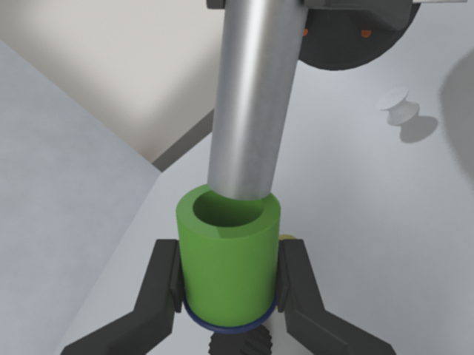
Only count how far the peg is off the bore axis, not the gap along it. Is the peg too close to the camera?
No.
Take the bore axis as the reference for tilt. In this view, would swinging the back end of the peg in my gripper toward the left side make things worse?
No
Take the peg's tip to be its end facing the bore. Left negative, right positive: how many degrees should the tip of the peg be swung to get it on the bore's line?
8°
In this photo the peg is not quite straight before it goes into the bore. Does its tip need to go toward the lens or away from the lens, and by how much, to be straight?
Away from the lens, 3°
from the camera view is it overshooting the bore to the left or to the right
to the right
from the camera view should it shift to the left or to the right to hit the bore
to the left
